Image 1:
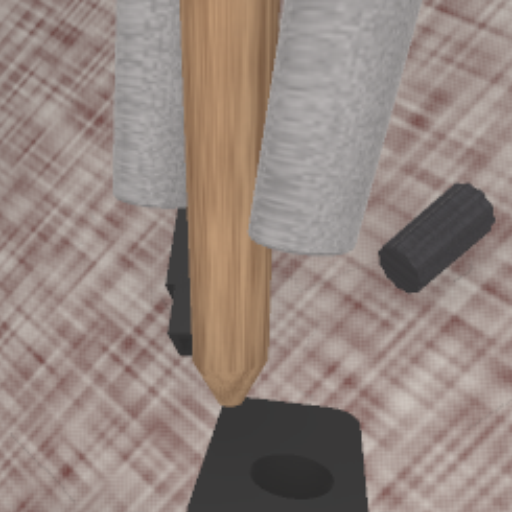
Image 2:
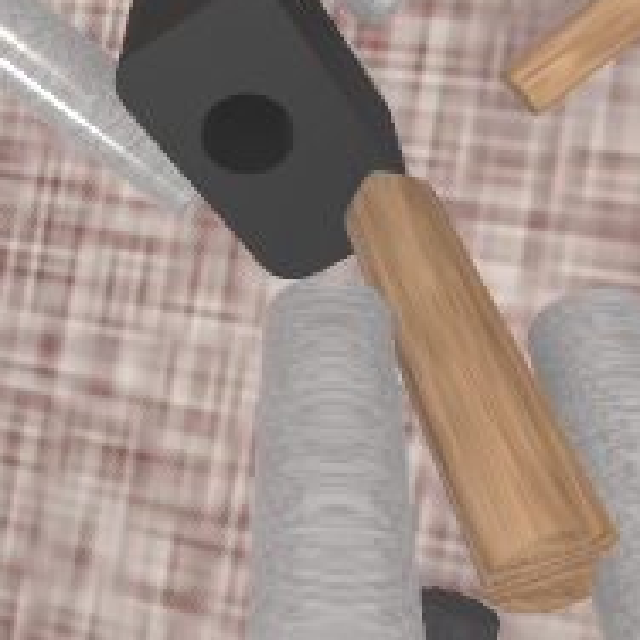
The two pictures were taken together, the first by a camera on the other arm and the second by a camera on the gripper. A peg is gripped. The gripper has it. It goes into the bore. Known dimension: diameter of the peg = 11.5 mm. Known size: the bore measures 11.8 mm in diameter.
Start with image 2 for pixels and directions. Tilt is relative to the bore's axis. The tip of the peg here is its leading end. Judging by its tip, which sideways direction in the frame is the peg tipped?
Left

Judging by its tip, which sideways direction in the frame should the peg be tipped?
Right

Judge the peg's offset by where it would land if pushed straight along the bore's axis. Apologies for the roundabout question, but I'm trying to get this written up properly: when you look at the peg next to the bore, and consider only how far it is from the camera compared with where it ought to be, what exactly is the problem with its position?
It's too far from the camera

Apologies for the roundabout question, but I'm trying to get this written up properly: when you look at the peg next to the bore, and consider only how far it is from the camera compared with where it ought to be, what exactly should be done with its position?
Move it closer to the camera

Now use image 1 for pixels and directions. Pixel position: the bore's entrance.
[291, 475]

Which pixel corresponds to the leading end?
[230, 402]

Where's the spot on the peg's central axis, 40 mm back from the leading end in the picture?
[229, 92]

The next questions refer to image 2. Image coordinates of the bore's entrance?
[247, 135]

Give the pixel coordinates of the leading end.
[377, 183]

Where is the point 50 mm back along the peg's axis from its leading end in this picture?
[532, 524]

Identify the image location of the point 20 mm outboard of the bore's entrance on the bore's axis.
[249, 234]

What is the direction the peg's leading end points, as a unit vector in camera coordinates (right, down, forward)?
[-0.15, -0.61, 0.78]

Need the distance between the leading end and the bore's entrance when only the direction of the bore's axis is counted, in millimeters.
3.9 mm

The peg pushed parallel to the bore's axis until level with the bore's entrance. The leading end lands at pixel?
[373, 165]

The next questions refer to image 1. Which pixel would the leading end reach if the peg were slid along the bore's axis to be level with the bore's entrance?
[227, 424]

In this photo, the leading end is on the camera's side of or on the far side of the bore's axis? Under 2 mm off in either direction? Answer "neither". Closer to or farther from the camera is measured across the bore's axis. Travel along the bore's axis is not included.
Far side

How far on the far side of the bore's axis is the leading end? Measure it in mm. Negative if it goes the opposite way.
13.0
